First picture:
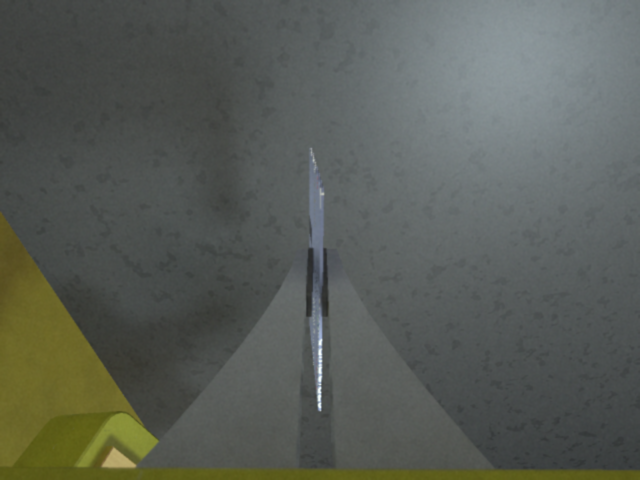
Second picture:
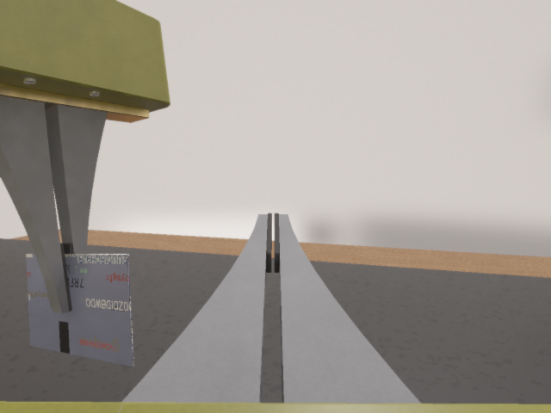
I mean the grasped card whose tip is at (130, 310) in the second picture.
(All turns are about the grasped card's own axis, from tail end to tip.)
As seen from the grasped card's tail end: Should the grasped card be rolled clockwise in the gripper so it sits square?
yes
